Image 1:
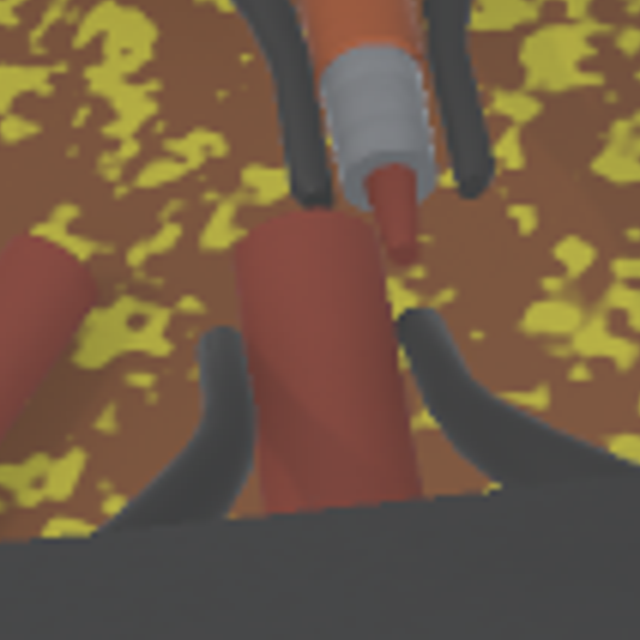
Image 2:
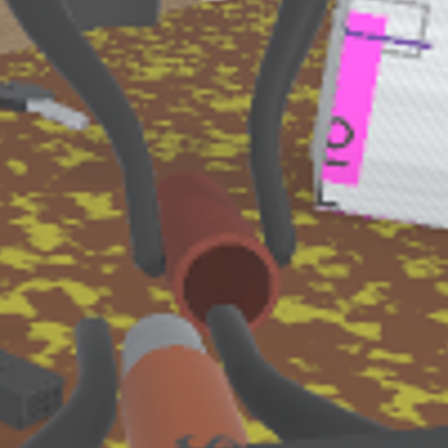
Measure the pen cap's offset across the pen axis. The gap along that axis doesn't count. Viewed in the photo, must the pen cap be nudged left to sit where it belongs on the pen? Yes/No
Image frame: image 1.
No
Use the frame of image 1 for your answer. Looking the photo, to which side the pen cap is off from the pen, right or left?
Left
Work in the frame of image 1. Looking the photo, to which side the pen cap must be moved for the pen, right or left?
Right
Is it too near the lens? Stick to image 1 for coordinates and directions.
Yes
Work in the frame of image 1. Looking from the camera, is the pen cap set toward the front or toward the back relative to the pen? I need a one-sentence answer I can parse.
It is set toward the front.
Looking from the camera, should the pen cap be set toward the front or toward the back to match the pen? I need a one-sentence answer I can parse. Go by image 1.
It should be set toward the back.
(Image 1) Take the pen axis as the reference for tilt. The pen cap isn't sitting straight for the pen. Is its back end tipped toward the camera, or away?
Away
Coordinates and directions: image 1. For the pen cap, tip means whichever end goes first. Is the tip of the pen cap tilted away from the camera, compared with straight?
No
